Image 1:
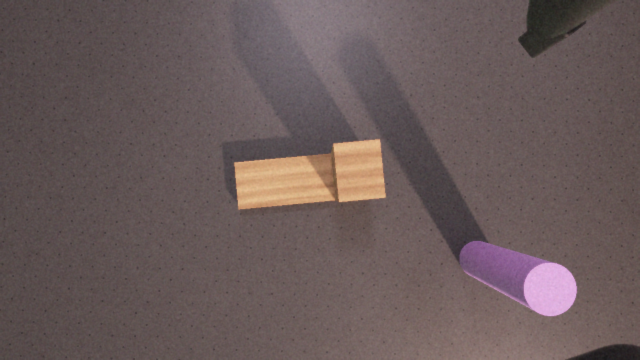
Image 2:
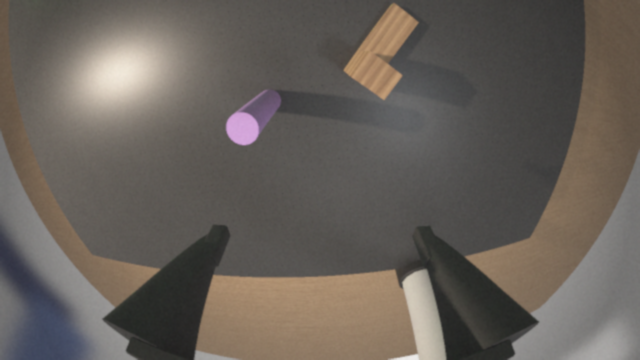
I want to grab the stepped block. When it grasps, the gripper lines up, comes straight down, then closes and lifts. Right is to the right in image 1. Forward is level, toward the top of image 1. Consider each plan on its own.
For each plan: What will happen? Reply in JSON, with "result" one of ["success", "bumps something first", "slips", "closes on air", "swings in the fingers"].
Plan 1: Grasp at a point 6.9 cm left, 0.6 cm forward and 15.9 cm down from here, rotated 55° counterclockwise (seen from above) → {"result": "success"}
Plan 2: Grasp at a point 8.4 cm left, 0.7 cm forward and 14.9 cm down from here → {"result": "slips"}
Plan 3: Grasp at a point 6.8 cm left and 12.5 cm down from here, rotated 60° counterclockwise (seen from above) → {"result": "success"}
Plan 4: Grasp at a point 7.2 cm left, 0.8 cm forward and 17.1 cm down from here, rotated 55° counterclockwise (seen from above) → {"result": "success"}
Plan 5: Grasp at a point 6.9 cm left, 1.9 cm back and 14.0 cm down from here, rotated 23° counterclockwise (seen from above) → {"result": "slips"}
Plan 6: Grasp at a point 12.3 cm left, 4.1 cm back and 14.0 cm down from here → {"result": "closes on air"}
